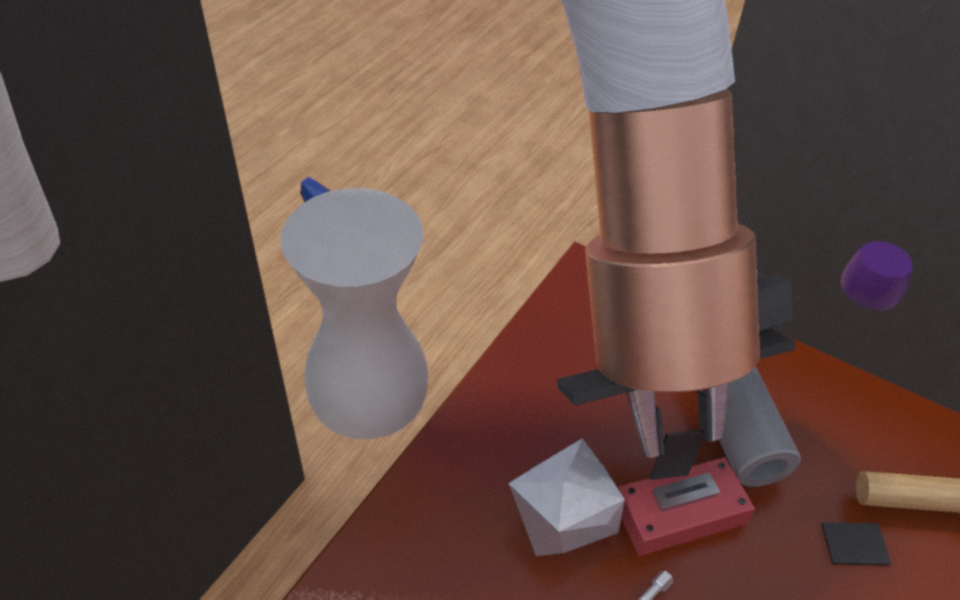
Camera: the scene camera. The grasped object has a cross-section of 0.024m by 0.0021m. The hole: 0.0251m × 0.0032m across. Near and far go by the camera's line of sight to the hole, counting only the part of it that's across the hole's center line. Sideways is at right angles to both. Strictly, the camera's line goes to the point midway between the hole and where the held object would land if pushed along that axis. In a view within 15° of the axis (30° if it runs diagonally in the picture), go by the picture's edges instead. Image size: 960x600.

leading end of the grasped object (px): (668, 476)
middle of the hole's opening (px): (686, 490)
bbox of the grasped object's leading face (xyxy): [649, 473, 688, 480]
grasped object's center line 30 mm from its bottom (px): (685, 435)
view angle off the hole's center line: 33°
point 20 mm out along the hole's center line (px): (694, 471)
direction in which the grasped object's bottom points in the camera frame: [-0.18, 0.84, 0.52]
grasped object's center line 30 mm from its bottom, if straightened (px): (679, 446)
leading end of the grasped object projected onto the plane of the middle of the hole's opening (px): (667, 480)

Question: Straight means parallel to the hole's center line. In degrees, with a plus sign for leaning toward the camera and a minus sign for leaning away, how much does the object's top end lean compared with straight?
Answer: -18°

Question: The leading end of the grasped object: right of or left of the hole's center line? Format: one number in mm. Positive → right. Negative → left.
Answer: -11.1

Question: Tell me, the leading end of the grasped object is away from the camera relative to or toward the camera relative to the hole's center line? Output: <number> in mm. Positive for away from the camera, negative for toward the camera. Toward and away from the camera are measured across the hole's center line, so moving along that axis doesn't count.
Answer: 1.2
